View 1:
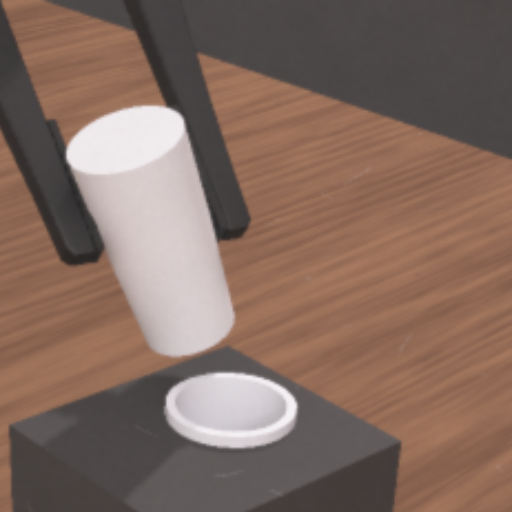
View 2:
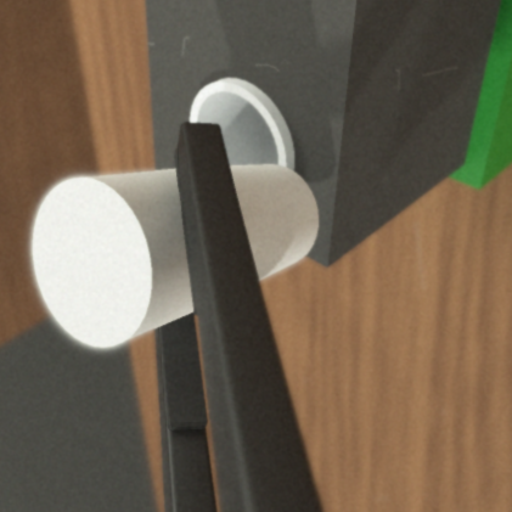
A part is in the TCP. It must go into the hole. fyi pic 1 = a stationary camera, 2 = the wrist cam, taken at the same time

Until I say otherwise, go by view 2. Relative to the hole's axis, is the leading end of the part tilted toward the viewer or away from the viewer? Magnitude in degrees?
away, 16.6°
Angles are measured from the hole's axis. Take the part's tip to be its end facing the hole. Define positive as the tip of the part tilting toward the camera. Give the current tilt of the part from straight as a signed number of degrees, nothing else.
-16.6
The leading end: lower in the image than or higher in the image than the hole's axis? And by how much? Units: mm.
lower, 14.4 mm
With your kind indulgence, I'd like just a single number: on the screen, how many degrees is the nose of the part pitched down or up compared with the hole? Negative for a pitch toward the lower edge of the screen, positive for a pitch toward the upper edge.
-11.4°
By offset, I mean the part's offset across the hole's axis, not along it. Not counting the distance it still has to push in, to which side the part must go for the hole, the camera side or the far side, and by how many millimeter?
To the far side, 9.5 mm.
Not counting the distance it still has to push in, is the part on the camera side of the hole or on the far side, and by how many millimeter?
On the camera side, 9.5 mm.
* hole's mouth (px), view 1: (231, 403)
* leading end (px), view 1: (190, 326)
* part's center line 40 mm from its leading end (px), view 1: (129, 150)
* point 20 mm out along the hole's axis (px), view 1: (236, 308)
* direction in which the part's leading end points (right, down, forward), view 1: [0.22, 0.70, 0.68]
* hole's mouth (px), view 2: (235, 145)
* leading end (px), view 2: (273, 215)
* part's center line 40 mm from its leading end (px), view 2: (101, 259)
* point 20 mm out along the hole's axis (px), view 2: (156, 186)
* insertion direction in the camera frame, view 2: [0.68, -0.40, 0.61]
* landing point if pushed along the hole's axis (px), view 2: (304, 196)
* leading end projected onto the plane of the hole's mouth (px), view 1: (188, 365)
